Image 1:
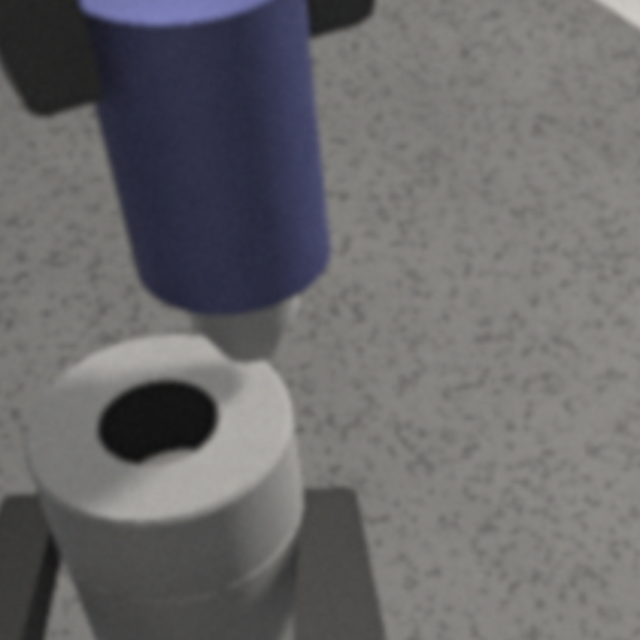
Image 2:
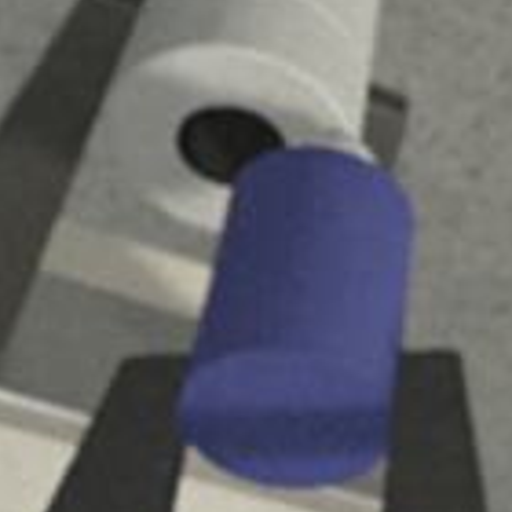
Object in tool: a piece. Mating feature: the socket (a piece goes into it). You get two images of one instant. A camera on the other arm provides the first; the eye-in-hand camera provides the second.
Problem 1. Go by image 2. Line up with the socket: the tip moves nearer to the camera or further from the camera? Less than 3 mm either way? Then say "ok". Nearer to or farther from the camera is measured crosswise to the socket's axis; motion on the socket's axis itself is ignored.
further
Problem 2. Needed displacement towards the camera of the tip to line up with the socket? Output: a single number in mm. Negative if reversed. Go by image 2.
-5.0
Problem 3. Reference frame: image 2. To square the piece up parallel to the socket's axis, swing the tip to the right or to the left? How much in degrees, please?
1° left
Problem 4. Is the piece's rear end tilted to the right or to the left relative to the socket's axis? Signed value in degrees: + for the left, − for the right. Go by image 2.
1
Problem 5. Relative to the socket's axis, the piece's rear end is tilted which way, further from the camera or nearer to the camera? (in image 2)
nearer
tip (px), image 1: [249, 343]
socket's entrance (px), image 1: [158, 421]
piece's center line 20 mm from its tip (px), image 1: [215, 149]
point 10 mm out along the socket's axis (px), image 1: [137, 337]
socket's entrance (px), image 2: [232, 147]
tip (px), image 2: [333, 150]
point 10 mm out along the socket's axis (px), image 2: [216, 218]
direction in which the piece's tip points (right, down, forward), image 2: [-0.04, -0.71, 0.71]
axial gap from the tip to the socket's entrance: 3.0 mm
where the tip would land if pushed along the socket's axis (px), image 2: [336, 130]
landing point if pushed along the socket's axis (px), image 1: [253, 366]
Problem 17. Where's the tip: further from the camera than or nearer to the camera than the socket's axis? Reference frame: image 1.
further
